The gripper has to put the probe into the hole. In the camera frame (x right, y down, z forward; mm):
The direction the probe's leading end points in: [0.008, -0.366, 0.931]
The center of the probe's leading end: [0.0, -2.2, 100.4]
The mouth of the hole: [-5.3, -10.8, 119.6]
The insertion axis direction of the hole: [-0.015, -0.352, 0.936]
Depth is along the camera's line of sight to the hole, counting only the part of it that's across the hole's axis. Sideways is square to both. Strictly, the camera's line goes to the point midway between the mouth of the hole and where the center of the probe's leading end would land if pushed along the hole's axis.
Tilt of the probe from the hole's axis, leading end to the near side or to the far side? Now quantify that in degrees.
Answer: Near side, 0.9°
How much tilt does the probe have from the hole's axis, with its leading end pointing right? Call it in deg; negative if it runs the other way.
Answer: 1.3
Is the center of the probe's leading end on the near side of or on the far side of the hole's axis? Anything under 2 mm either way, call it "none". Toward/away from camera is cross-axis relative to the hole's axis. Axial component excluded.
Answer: none
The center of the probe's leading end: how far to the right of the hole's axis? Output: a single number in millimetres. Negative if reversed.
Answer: 5.1
